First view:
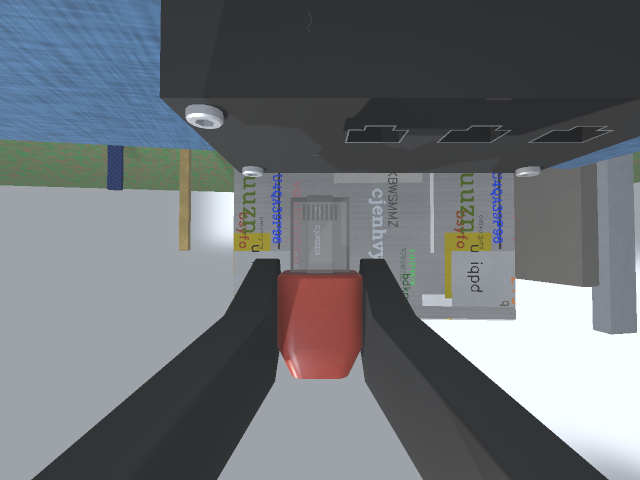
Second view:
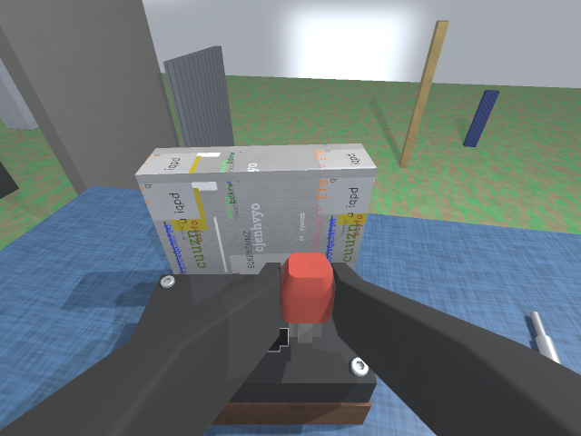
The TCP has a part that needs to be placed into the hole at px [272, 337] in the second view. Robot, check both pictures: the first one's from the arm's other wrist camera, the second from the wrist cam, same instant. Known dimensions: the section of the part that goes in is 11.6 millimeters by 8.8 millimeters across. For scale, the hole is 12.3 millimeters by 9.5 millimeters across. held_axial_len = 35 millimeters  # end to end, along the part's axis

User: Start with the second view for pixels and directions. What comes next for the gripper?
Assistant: Shift the part 12 mm to the left and 5 mm further from the camera. Then push it straight in.
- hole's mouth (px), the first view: (375, 136)
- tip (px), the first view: (319, 199)
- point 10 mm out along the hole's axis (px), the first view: (375, 180)
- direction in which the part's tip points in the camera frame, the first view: [0.00, -1.00, 0.02]
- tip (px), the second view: (304, 328)
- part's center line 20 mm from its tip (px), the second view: (306, 295)
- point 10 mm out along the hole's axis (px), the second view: (271, 323)
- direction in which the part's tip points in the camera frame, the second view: [0.00, 0.79, 0.61]
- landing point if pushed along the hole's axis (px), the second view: (303, 349)
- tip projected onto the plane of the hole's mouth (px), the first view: (319, 127)
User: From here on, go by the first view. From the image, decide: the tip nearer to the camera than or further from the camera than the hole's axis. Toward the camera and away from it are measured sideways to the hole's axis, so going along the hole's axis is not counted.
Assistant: nearer
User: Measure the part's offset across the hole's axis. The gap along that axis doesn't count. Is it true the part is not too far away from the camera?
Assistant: Yes
